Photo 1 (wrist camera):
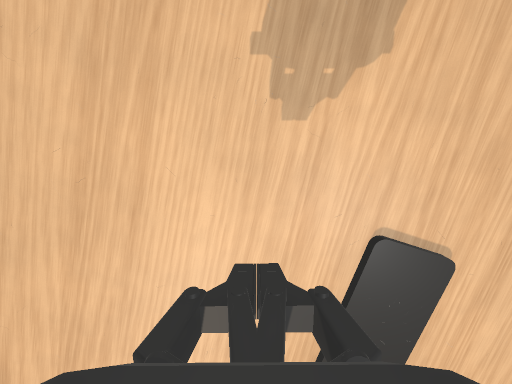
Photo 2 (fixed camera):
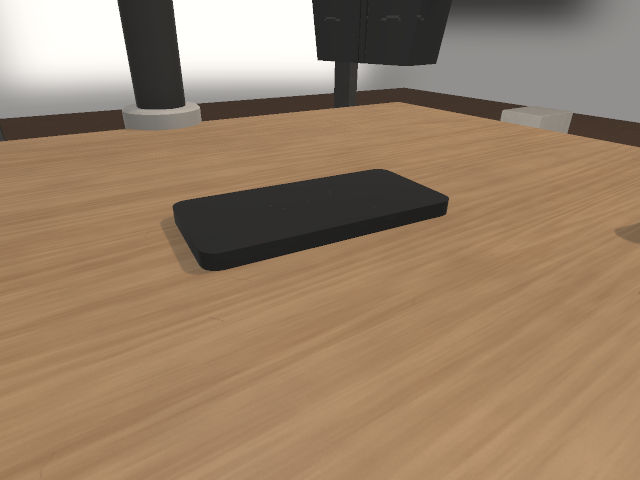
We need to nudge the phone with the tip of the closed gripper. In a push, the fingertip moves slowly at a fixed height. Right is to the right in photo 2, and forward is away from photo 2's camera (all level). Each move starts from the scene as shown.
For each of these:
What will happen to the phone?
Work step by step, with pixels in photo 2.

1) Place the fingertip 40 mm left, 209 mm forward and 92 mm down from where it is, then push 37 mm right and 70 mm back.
Center of mass: (315, 208)
Path: (276, 179) to (329, 218)
The line of the push goes through the center of mass.
That leaves almost no lever to turn it.
Answer: It slides along with almost no turn.

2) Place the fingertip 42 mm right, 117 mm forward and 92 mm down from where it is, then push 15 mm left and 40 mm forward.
Center of mass: (315, 208)
Path: (414, 236) to (377, 207)
Looking along the push, its line passes 37 mm right of the center of mass.
Pushing on the right turns it counterclockwise.
Answer: It slides, and turns counterclockwise by about 20° (seen from above).

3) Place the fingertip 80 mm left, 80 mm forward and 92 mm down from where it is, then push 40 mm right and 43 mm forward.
Center of mass: (315, 208)
Path: (163, 270) to (263, 230)
The line of the push goes through the center of mass.
That leaves almost no lever to turn it.
Answer: It slides along with almost no turn.

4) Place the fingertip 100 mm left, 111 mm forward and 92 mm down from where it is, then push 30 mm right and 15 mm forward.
Center of mass: (315, 208)
Path: (145, 239) to (209, 227)
The line of the push goes through the center of mass.
That leaves almost no lever to turn it.
Answer: It slides along with almost no turn.

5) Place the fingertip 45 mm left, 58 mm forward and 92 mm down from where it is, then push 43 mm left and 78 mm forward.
Center of mass: (315, 208)
Path: (230, 299) to (181, 219)
Looking along the push, its line passes 76 mm left of the center of mass.
Pushing on the left turns it clockwise.
Answer: It slides, and turns clockwise by about 30° (seen from above).

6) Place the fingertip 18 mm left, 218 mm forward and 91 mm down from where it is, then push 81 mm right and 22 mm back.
Center of mass: (315, 208)
Path: (308, 175) to (421, 186)
Looking along the push, its line passes 59 mm left of the center of mass.
Pushing on the left turns it clockwise.
Answer: It slides, and turns clockwise by about 25° (seen from above).
